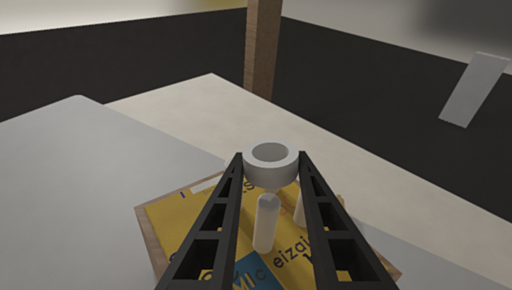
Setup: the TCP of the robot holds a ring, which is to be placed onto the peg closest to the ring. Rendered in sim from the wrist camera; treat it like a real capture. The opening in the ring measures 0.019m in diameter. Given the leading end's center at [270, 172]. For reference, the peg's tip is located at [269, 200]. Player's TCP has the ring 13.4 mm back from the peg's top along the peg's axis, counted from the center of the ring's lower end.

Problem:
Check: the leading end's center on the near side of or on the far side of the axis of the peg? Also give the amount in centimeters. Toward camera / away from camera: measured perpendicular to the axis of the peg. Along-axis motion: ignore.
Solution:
far side, 0.81 cm

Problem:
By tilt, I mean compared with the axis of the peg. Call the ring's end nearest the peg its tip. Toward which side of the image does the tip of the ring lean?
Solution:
Right

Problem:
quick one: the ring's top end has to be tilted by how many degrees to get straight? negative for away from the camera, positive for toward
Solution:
+6°

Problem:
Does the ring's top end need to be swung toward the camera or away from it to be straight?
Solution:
The top end needs to be swung toward the camera.

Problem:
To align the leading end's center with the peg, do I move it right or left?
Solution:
right

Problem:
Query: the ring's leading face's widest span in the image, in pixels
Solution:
54 px

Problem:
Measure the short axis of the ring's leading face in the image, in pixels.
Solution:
32 px

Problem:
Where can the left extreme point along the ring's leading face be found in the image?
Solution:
[244, 170]

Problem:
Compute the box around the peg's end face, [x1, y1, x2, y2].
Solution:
[259, 193, 279, 209]

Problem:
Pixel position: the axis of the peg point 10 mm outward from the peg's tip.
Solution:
[271, 188]

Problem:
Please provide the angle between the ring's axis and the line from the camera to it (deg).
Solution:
54°

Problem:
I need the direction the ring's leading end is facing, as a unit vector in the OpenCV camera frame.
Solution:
[0.06, 0.87, 0.49]

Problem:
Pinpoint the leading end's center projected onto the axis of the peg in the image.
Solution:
[272, 183]

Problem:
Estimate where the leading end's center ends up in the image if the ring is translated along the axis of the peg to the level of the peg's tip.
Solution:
[268, 189]

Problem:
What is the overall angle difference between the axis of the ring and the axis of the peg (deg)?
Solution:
10°
